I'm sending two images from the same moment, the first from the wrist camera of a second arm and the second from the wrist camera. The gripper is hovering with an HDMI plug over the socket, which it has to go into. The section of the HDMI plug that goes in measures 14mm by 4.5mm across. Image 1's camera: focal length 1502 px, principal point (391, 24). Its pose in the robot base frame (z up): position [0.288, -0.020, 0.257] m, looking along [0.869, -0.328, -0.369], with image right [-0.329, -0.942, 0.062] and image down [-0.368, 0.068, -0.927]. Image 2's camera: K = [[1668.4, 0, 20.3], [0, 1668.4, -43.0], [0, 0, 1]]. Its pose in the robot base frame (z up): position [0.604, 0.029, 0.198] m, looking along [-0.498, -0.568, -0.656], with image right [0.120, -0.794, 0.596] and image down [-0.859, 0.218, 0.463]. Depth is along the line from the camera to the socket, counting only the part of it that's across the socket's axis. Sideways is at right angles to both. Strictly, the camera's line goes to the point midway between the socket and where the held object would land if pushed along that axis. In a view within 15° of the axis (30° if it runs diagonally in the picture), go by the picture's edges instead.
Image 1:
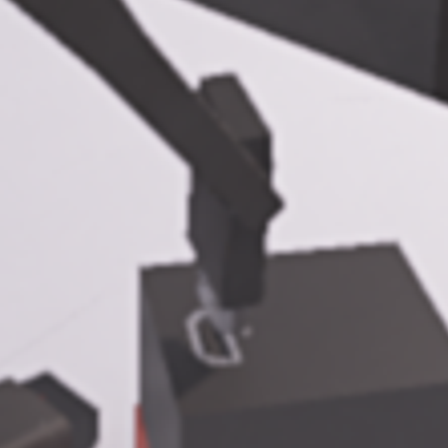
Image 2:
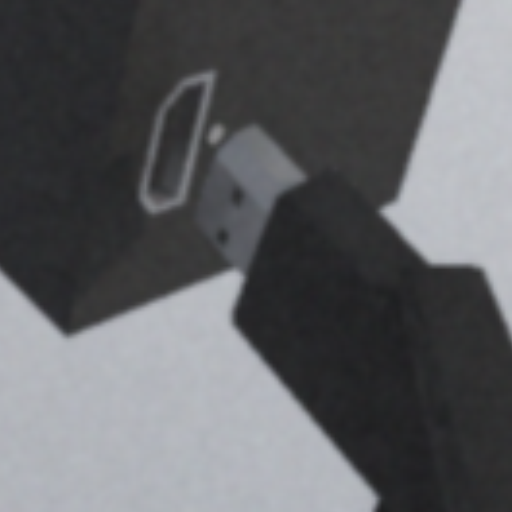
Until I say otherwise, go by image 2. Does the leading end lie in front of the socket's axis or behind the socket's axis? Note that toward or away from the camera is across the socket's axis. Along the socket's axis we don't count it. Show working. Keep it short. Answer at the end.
Image 2: leading end at (220, 177), socket at (174, 146)
Image 1: leading end at (219, 309), socket at (211, 336)
Let g be the gap along the axis, d the offset away from image 2's camera, and s the offset downward in image 2
s ≈ -0.4 mm
In image 2 it looks 5.4 mm out along the axis: 0.84 g + 0.54 d = 5.4
In image 1 it looks 1.2 mm across the axis (right is positive): 0.87 d - 0.5 s = 1.2
Solving: g = 5.7 mm, d = 1.1 mm
Answer: Behind
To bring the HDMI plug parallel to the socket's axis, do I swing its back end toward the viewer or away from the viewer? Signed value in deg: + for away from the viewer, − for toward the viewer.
-7
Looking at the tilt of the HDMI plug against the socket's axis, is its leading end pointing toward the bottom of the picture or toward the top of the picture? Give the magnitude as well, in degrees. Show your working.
Leading end at (220, 177)
20 mm back along its center line: (356, 330)
If it were straight, that would be at (370, 300)
The difference has a component of 32.1 px toward the bottom of the picture
At about 11.07 px/mm, that's 32.1 / 11.07 = 2.9 mm
Its back end leans asin(2.9 / 20) = 8° that way, so its leading end points toward the top of the picture
Answer: Up, 8°
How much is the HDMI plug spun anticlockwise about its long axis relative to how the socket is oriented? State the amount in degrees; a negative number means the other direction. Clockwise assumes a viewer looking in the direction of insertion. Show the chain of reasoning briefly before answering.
Across its leading end, its midline runs from (202, 186) to (237, 169)
Matched to the socket, that would run from (203, 183) to (236, 171)
So it's rolled about 9° anticlockwise
Answer: 9
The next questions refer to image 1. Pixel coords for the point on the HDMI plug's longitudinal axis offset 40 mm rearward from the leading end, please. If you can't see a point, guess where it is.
(233, 124)
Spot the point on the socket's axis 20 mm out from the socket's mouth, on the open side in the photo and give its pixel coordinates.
(214, 236)
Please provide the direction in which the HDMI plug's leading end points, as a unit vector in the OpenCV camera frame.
[-0.12, 0.84, 0.53]
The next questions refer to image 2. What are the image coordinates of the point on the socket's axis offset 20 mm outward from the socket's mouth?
(317, 263)
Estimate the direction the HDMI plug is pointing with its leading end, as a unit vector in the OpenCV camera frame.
[-0.56, -0.62, 0.55]
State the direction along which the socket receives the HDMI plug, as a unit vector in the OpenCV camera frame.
[-0.60, -0.46, 0.66]
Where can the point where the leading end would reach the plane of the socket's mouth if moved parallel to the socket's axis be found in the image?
(181, 146)
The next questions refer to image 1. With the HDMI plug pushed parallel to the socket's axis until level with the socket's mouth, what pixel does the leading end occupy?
(218, 337)
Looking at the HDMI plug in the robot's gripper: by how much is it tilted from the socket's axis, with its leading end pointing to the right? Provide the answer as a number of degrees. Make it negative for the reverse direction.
-2
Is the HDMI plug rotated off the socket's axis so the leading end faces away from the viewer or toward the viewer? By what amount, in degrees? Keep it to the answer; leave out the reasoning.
Away, 11°
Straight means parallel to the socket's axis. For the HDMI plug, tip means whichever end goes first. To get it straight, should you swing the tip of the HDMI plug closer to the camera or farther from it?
closer
